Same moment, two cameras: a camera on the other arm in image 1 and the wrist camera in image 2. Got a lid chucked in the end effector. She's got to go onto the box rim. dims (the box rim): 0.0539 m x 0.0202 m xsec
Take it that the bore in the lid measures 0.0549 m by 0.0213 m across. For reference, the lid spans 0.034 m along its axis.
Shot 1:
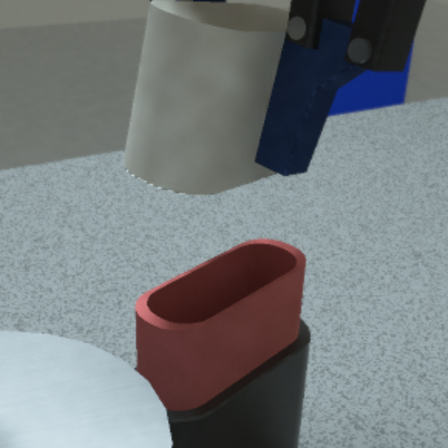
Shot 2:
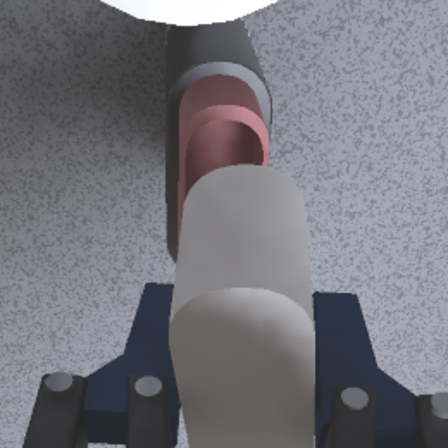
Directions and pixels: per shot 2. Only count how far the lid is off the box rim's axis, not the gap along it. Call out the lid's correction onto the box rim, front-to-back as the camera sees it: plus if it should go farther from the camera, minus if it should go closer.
-1.3 mm

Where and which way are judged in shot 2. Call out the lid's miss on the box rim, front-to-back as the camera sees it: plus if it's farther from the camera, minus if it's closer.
+1.3 mm

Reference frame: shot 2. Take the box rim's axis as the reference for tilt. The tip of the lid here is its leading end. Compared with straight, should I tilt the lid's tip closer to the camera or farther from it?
Farther from the camera.

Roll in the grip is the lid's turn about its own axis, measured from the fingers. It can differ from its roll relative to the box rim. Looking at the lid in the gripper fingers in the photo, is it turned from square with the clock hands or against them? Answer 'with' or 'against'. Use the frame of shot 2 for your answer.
against

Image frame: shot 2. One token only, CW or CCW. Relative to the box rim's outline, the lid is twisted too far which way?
CCW

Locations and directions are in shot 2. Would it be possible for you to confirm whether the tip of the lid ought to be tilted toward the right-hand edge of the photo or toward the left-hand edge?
It ought to be tilted toward the left-hand edge.

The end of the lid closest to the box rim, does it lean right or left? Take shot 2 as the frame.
It leans right.

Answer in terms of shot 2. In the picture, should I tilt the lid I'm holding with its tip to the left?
Yes

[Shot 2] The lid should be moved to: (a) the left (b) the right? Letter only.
a

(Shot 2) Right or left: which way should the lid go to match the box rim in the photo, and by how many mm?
Left, 3.9 mm
